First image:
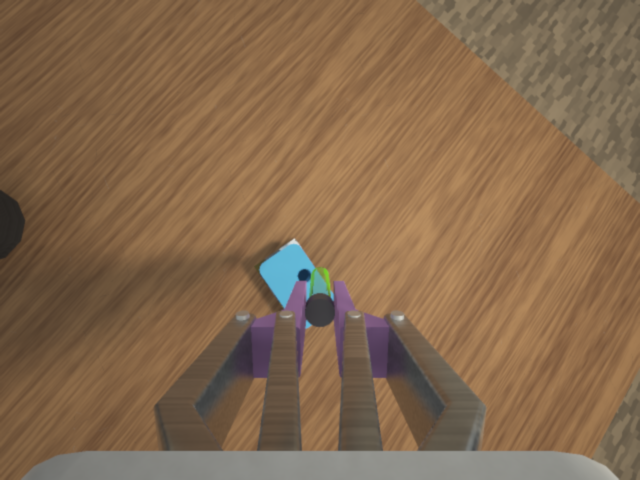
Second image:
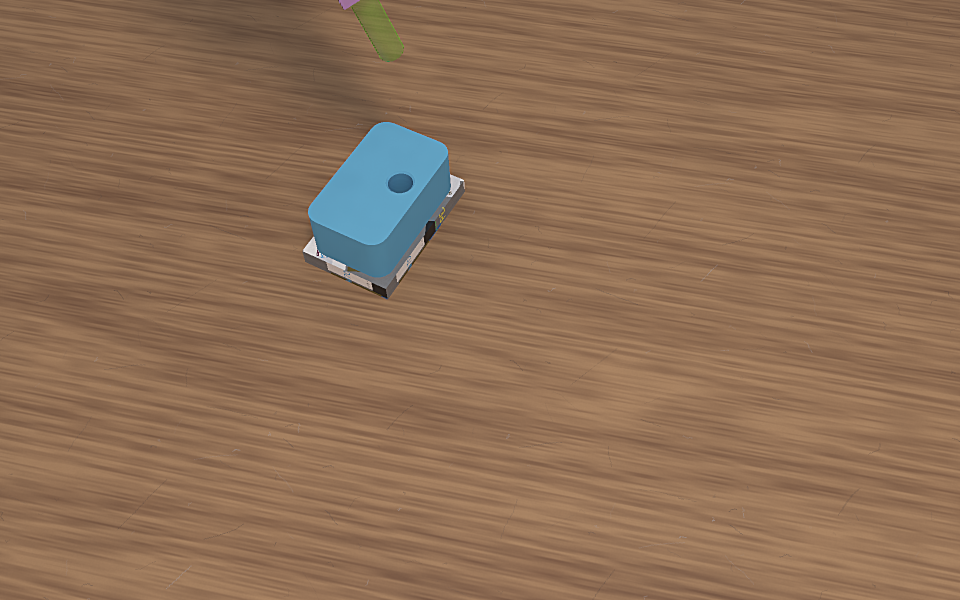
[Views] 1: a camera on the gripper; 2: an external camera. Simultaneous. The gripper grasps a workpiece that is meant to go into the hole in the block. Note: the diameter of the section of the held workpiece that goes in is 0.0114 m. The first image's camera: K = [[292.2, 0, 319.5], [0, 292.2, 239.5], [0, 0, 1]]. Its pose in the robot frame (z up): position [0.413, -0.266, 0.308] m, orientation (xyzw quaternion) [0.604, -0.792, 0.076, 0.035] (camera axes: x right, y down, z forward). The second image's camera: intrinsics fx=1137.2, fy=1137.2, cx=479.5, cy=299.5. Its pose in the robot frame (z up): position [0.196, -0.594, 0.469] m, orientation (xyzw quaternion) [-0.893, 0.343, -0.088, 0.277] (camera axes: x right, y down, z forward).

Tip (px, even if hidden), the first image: (319, 275)
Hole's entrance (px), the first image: (304, 275)
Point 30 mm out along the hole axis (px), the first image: (308, 277)
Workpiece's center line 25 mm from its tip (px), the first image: (319, 289)
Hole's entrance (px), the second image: (400, 182)
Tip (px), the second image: (392, 52)
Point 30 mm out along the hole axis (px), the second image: (394, 141)
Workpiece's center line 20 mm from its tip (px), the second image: (373, 19)
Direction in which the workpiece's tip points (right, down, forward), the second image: [0.33, 0.53, 0.78]
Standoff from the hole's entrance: 86.1 mm
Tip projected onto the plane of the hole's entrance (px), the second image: (409, 181)
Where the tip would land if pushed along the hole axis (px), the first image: (306, 271)
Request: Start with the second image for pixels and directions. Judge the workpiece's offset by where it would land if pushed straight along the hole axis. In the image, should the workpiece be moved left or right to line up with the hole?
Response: Left
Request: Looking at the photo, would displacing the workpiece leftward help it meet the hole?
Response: Yes
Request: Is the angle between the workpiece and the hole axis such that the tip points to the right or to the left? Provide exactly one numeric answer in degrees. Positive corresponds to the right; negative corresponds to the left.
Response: 17
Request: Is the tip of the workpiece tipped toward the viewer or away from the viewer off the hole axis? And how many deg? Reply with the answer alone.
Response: Toward, 3°
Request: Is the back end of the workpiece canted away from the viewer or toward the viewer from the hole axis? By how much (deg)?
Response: Away, 3°
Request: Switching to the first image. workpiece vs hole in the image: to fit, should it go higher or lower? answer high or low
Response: low
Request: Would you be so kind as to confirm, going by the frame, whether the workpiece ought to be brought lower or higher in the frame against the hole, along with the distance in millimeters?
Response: Lower, 4.2 mm
